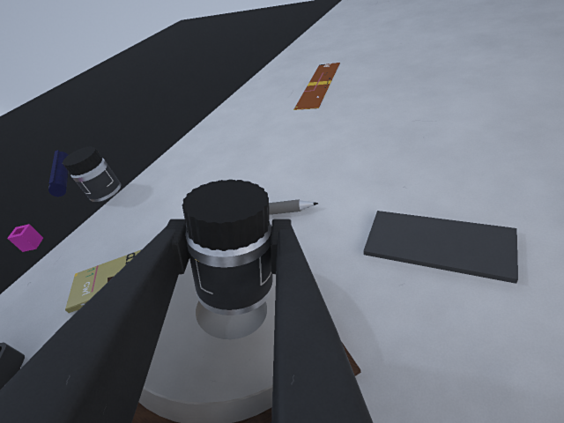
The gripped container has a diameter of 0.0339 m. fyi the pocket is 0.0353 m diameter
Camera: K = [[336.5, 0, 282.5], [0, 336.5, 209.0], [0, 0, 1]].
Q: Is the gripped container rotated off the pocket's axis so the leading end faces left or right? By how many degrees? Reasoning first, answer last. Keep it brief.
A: Leading end at (235, 288)
30 mm back along its center line: (229, 234)
If it were straight, that would be at (235, 236)
The difference has a component of 5.6 px left
At about 2.51 px/mm, that's 5.6 / 2.51 = 2.2 mm
Its rear end leans asin(2.2 / 30) = 4° that way, so its leading end points right
Answer: Right, 4°
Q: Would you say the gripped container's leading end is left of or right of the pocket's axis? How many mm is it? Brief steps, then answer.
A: Leading end at (235, 288), pocket at (231, 308)
Gap along the axis ≈ 20.8 mm
Pushed straight in, it lands at (235, 318)
Its miss has a component of 3.5 px right
Scale that way ≈ 2.06 px/mm
Offset = 3.5 / 2.06 = 1.7 mm
Answer: Right, 1.7 mm
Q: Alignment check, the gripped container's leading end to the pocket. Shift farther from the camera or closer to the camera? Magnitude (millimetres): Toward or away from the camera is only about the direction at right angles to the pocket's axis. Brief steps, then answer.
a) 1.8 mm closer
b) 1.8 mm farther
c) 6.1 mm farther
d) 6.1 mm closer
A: Leading end at (235, 288), pocket at (231, 308)
Gap along the axis ≈ 20.8 mm
Pushed straight in, it lands at (235, 318)
Its miss has a component of 10.0 px closer to the camera
Scale that way ≈ 1.65 px/mm
Offset = 10.0 / 1.65 = 6.1 mm
Answer: c
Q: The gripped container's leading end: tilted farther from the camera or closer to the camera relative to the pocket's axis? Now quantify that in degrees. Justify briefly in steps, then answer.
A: If it were straight, the gripped container would be seen about 43° from end-on
It's seen about 45° from end-on
Its rear end leans 45 - 43 = 2° farther from the camera, so its leading end points closer to the camera
Answer: Closer, 2°
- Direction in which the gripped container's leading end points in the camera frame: [0.00, 0.85, 0.53]
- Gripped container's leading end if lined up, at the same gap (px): (231, 278)
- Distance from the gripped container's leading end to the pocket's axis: 6.3 mm
